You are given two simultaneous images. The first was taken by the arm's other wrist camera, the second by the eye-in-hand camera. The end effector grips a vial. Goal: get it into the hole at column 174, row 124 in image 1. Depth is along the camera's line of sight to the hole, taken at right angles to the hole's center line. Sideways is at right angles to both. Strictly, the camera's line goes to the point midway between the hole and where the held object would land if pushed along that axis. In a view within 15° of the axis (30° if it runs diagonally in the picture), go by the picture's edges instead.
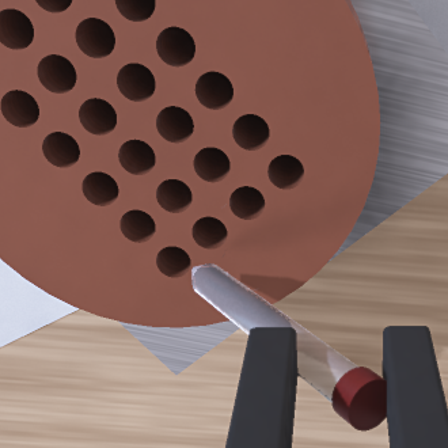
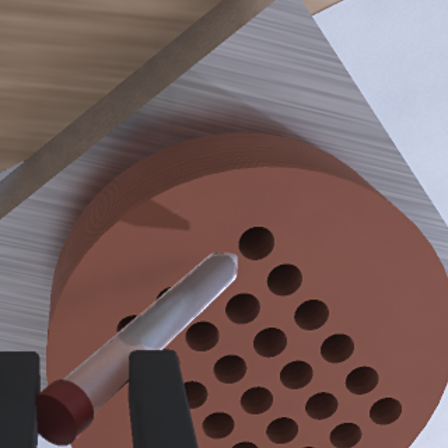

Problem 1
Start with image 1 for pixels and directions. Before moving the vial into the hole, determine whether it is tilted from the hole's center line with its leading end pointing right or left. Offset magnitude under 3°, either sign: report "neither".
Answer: Left
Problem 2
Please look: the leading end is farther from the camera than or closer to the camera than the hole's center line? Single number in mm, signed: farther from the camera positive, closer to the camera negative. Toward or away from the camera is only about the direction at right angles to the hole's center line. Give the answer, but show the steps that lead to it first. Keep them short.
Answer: Image 1: leading end at (195, 270), hole at (174, 124)
Image 2: leading end at (233, 257), hole at (230, 369)
Let g be the gap along the axis, d the offset away from image 1's camera, and s the offset to the right in image 1
s ≈ 23.8 mm
In image 1 it looks 29.4 mm out along the axis: 0.32 g + 0.93 d - 0.17 s = 29.4
In image 2 it looks -28.9 mm out along the axis: 0.54 g - 0.53 d - 0.66 s = -28.9
Solving: g = 8.1 mm, d = 33.2 mm
=> 33.2
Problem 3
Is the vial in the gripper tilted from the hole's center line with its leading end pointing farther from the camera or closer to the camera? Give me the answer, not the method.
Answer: Farther
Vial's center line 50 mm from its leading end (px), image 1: (281, 335)
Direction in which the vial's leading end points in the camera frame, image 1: [-0.57, -0.31, 0.76]
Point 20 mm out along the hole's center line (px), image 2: (242, 405)
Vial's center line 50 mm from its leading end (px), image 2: (145, 336)
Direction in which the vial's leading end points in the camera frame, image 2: [0.53, -0.39, 0.75]
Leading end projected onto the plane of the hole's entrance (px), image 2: (228, 246)
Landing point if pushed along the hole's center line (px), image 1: (200, 259)
